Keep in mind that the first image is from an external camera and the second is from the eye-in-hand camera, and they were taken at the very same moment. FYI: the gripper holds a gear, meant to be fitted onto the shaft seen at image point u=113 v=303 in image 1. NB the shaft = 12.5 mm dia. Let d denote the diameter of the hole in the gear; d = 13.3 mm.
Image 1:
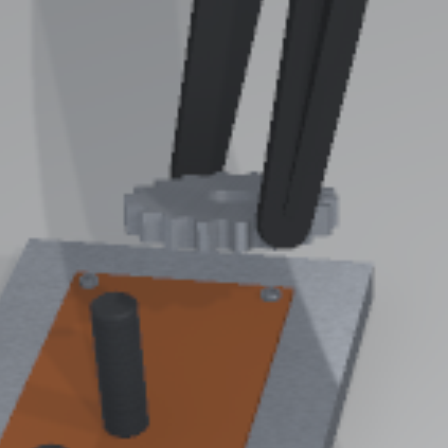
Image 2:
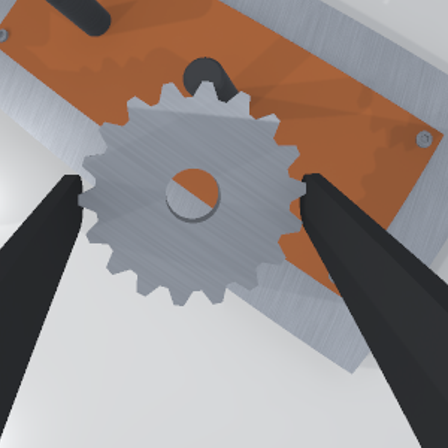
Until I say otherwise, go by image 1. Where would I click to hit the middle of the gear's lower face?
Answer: (231, 225)
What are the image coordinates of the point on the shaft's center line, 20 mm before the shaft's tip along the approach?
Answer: (106, 237)
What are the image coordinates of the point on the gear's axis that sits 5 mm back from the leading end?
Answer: (230, 206)
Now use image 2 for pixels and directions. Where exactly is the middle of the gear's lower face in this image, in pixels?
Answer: (192, 192)
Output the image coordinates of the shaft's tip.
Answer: (202, 76)
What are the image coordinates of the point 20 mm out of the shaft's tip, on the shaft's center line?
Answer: (185, 55)
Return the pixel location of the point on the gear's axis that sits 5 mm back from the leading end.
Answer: (192, 194)
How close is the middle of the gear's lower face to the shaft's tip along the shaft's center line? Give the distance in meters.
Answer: 0.013 m
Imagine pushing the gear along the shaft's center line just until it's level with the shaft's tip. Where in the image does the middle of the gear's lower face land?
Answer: (203, 195)
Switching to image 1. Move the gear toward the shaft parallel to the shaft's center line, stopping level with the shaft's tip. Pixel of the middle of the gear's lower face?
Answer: (233, 268)
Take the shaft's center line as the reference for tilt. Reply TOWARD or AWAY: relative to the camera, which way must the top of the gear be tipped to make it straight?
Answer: TOWARD
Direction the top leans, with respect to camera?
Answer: Away from the camera.
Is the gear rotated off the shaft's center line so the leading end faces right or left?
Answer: left
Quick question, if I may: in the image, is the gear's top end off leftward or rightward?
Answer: It is off 3° rightward.
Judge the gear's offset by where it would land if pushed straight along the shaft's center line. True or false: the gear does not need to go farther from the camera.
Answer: True
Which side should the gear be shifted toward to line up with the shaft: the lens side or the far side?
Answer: the lens side
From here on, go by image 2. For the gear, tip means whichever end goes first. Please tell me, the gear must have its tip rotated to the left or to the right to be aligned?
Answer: To the right.
